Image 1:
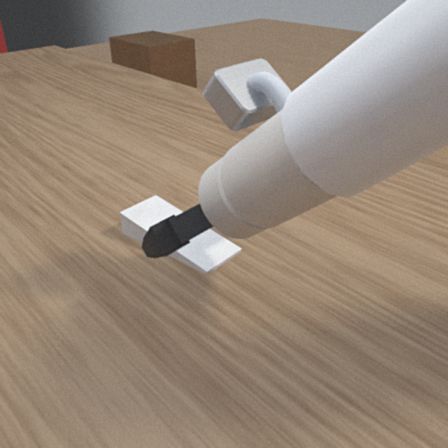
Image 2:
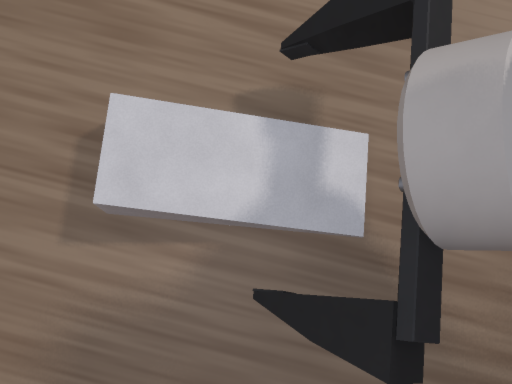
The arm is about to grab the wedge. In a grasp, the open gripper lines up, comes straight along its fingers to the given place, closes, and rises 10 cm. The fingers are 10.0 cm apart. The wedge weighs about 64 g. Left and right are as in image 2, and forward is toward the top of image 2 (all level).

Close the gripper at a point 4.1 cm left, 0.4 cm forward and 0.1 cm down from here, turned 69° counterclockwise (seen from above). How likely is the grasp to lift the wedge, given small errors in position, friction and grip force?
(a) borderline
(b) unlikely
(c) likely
b
